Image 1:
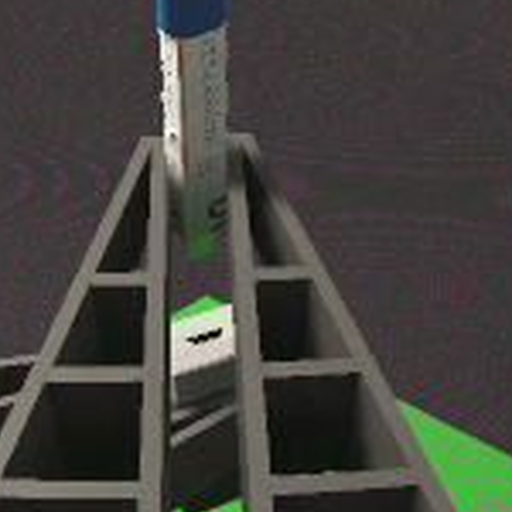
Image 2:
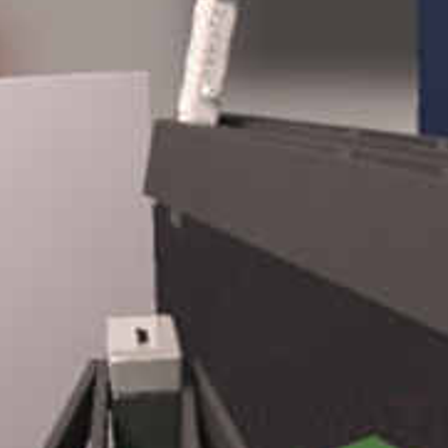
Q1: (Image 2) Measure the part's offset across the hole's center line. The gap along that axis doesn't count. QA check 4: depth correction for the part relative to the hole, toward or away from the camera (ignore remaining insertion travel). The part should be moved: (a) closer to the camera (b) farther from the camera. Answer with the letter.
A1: b
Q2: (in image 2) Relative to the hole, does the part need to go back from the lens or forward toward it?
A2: Back from the lens, 2.2 mm.
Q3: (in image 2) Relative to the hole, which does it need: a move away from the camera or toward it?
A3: away
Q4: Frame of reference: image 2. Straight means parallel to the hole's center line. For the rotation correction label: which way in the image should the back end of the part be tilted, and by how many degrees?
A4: Left, 10°
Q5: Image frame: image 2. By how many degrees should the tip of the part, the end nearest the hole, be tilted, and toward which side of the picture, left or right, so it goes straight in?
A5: 10° to the right
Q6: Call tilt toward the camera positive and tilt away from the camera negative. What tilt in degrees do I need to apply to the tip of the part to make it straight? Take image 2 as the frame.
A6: +2°
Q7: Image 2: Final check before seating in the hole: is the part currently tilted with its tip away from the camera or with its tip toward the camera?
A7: It is tilted with its tip 2° away from the camera.
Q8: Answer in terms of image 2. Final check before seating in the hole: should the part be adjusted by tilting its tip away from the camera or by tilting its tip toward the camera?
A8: It should be adjusted by tilting its tip 2° toward the camera.
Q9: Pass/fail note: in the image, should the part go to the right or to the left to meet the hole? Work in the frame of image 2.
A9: To the left
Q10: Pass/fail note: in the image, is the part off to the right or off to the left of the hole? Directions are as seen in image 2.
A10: Off to the right
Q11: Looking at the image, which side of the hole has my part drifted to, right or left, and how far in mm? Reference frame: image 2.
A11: Right, 6.4 mm
